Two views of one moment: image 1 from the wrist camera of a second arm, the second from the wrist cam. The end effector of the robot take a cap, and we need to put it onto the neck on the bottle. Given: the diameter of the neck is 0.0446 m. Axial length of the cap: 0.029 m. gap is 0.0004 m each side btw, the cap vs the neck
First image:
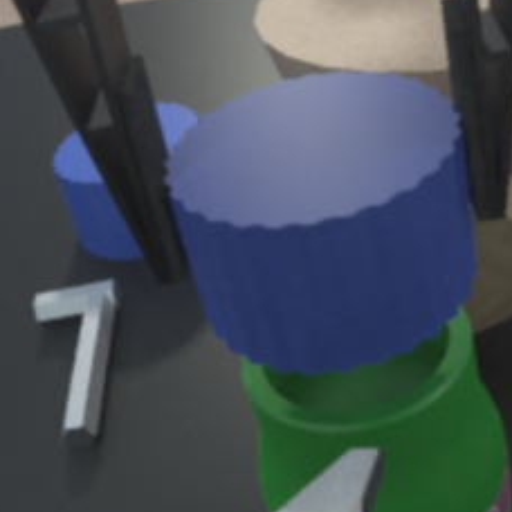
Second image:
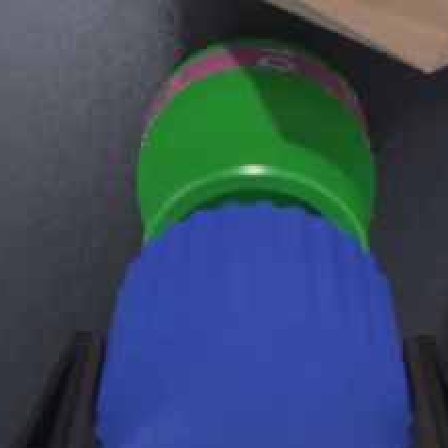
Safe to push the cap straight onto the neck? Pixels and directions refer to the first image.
Yes. It's lined up and straight, so slide it straight on.
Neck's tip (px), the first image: (354, 343)
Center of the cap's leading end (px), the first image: (339, 278)
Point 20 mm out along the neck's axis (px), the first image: (335, 258)
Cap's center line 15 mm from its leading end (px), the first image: (324, 209)
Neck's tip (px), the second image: (256, 272)
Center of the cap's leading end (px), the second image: (255, 322)
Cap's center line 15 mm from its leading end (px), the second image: (255, 377)
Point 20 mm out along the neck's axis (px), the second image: (255, 338)
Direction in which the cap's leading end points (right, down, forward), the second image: [-0.04, -0.69, 0.73]
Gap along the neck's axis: 15.5 mm
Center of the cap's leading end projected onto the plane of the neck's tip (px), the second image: (256, 272)
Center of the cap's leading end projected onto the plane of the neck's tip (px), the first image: (354, 343)
